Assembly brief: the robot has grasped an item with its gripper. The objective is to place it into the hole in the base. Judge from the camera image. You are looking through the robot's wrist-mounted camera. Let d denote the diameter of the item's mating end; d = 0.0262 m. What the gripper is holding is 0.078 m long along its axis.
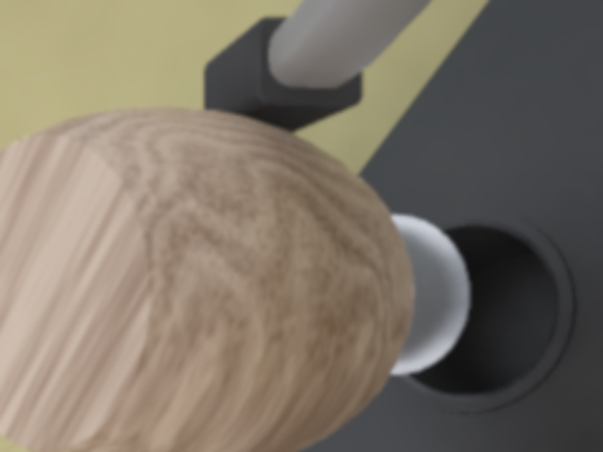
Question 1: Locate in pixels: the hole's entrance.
(460, 308)

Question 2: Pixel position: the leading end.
(394, 294)

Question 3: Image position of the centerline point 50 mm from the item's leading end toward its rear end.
(199, 293)

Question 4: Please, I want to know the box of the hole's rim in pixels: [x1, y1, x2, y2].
[380, 223, 552, 394]

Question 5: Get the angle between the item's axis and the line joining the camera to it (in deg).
28°

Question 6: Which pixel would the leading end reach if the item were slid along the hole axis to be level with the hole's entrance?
(435, 307)

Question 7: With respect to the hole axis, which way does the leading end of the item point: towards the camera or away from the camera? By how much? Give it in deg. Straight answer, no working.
away, 3°

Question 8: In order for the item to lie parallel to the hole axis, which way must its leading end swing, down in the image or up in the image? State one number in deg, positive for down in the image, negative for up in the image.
+9

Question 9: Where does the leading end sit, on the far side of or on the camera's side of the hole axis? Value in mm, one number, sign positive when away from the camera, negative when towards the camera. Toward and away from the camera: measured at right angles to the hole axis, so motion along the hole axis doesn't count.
+4.3

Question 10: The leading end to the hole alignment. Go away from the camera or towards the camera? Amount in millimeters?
towards, 4.3 mm
